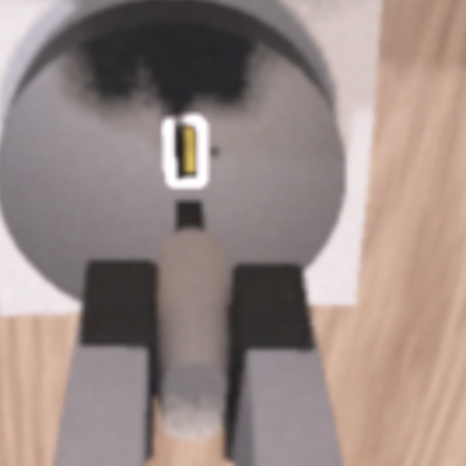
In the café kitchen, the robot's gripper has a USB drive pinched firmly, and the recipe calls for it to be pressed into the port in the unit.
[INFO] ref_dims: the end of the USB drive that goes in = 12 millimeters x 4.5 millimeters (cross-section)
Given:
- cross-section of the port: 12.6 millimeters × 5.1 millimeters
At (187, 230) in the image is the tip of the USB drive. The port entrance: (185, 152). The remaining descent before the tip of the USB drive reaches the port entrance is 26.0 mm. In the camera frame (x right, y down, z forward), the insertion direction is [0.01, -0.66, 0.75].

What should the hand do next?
Turn the USB drive 4 degrees counterclockwise, as seen from its back end. Then guide it straight in.
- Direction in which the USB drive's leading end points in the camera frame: [0.01, -0.66, 0.75]
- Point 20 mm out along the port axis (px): (187, 210)
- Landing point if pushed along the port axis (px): (185, 152)
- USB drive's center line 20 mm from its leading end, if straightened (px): (190, 306)
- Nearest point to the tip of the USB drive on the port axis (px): (188, 230)
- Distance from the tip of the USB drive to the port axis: 0.1 mm
